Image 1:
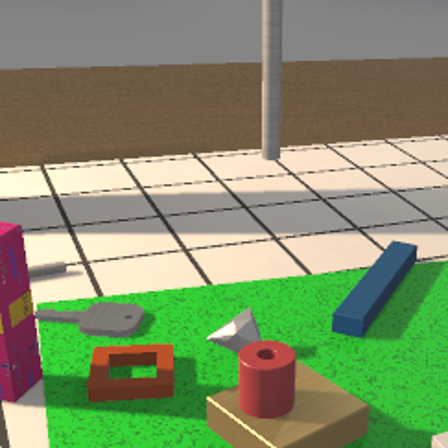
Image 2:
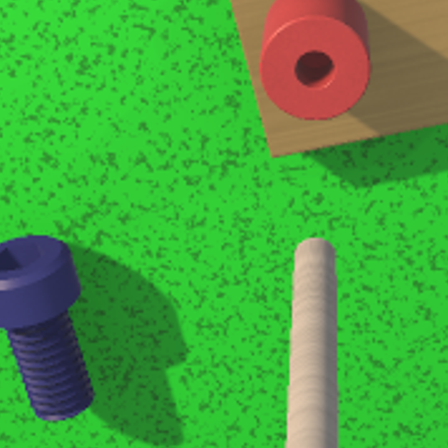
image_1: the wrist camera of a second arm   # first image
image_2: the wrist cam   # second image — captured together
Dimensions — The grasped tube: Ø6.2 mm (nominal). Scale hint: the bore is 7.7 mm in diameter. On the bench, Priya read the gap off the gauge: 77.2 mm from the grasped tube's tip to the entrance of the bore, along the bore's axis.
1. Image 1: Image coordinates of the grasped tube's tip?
(270, 157)
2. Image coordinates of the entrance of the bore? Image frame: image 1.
(267, 354)
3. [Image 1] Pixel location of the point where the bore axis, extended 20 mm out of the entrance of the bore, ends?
(267, 307)
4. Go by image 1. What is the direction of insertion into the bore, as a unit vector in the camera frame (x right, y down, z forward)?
[-0.07, 0.88, 0.47]
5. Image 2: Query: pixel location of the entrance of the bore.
(315, 70)
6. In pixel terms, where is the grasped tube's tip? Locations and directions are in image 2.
(315, 255)
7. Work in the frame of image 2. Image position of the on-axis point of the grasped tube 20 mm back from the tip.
(314, 326)
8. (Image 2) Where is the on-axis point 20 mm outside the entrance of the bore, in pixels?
(314, 108)
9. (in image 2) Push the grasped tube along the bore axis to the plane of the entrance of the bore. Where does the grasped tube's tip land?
(318, 69)
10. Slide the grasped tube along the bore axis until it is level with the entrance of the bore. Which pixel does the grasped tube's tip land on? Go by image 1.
(268, 353)
